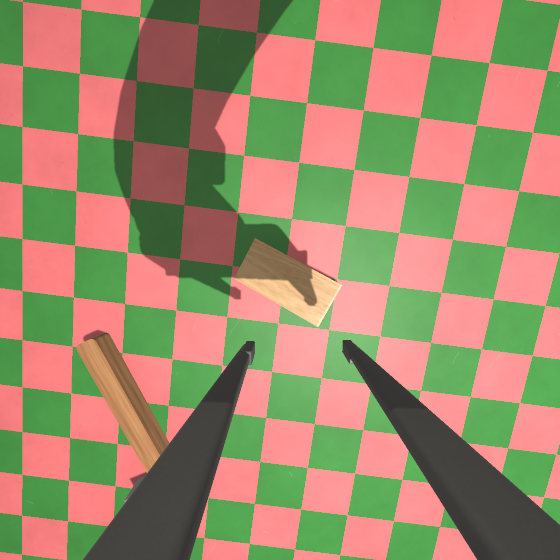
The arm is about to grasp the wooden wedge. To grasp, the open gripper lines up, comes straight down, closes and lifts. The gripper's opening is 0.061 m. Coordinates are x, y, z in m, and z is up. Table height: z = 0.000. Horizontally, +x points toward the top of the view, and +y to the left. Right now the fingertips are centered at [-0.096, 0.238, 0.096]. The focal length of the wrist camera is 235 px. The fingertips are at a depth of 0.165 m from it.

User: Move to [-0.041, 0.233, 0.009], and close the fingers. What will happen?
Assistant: It slips out of the fingers as they lift.
